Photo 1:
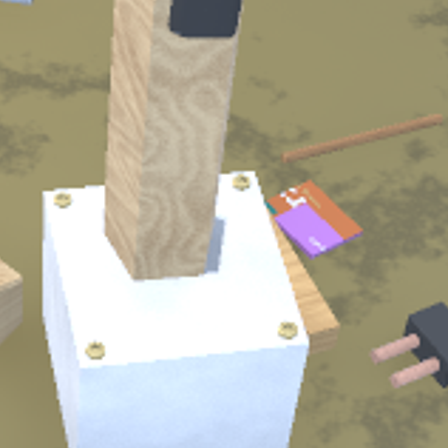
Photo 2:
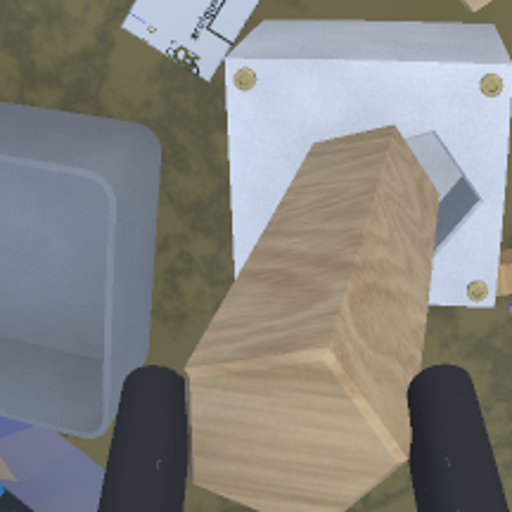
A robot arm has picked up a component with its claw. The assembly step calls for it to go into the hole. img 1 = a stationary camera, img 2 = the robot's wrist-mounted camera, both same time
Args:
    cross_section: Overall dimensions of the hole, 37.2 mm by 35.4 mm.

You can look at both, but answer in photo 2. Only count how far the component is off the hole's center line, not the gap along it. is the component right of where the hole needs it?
no

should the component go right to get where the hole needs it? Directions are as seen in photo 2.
yes

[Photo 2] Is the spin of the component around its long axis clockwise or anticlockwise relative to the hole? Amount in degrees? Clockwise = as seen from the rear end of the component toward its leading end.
clockwise, 2°

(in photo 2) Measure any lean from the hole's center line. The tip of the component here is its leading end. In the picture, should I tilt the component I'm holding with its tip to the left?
Yes

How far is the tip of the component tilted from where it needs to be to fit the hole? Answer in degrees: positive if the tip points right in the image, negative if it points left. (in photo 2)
+3°

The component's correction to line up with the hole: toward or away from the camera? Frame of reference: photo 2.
Away

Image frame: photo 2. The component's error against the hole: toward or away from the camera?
Toward

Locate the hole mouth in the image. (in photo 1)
(173, 237)

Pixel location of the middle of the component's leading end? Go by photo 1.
(160, 244)

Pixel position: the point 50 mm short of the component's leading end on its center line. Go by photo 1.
(171, 128)

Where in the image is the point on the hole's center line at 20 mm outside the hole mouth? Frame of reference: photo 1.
(177, 192)

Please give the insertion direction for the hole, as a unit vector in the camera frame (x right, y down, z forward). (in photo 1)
[-0.01, 0.61, 0.80]

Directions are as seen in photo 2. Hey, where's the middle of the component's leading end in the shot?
(369, 185)

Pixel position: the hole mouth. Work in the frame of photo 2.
(408, 198)

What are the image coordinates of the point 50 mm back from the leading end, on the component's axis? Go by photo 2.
(342, 268)

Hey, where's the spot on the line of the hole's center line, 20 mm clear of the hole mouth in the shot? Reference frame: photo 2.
(406, 228)

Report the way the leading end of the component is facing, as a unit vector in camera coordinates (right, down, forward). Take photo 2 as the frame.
[0.25, -0.36, 0.90]

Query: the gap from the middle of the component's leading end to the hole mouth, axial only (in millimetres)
8 mm

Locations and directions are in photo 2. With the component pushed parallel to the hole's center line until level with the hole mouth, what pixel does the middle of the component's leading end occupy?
(371, 174)

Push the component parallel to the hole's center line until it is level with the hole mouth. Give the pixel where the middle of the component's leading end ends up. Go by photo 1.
(159, 263)

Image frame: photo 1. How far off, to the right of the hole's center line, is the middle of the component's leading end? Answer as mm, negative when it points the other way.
-4
